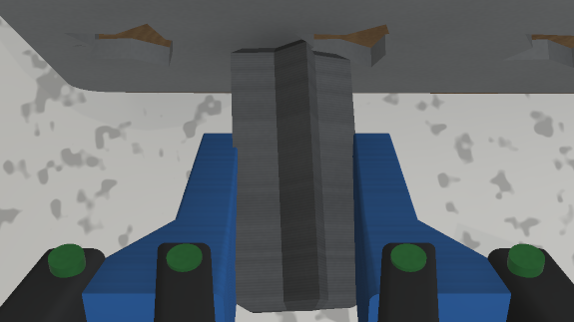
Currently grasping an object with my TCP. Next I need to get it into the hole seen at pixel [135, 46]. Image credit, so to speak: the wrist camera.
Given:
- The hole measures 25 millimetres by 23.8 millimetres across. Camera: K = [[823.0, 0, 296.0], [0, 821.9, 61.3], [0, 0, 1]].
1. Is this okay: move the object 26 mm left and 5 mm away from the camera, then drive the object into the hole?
No. Swing the object's rear end 2° left, pivoting on its tip. Then make that move, and guide it straight in.

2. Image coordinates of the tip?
x=285, y=56

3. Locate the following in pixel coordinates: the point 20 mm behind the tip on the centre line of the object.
x=290, y=171

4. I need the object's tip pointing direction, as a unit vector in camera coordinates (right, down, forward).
[-0.05, -0.95, 0.31]

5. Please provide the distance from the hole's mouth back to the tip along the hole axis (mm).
2

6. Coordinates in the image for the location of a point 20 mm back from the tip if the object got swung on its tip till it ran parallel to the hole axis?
x=284, y=172

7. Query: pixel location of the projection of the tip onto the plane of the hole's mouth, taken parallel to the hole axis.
x=285, y=43
